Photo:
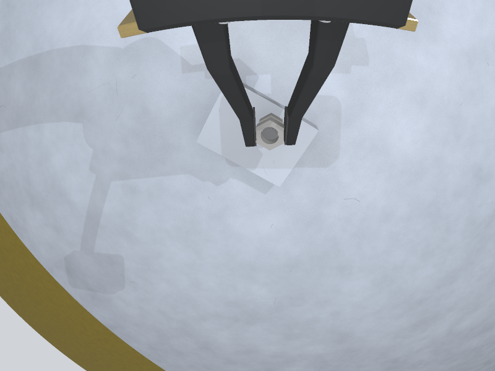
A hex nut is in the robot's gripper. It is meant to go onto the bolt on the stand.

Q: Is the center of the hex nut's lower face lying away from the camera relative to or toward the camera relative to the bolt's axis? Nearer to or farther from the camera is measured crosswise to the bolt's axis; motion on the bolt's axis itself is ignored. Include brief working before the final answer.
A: Leading end at (270, 131), bolt at (269, 136)
Gap along the axis ≈ 2.2 mm
Pushed straight on, it lands at (270, 130)
Its miss has a component of 6.0 px toward the camera
Scale that way ≈ 1.55 px/mm
Offset = 6.0 / 1.55 = 3.9 mm
=> toward
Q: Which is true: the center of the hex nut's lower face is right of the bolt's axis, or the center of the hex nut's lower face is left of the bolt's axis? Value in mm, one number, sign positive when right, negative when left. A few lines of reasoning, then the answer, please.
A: Leading end at (270, 131), bolt at (269, 136)
Gap along the axis ≈ 2.2 mm
Pushed straight on, it lands at (270, 130)
Its miss has a component of 0.3 px right
Scale that way ≈ 1.63 px/mm
Offset = 0.3 / 1.63 = 0.2 mm
=> 0.2
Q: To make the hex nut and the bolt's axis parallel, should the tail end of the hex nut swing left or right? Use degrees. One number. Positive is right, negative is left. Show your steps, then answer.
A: Leading end at (270, 131)
10 mm back along its center line: (269, 136)
If it were straight, that would be at (270, 136)
The difference has a component of 0.7 px left
At about 1.76 px/mm, that's 0.7 / 1.76 = 0.4 mm
Its tail end leans asin(0.4 / 10) = 2° that way, so its leading end points right
=> 2
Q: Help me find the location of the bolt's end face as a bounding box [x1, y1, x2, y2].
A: [262, 128, 277, 143]
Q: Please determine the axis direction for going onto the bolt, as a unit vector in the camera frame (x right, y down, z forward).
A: [0.11, -0.47, 0.88]
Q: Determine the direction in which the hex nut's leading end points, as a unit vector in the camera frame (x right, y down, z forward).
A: [0.16, -0.46, 0.87]
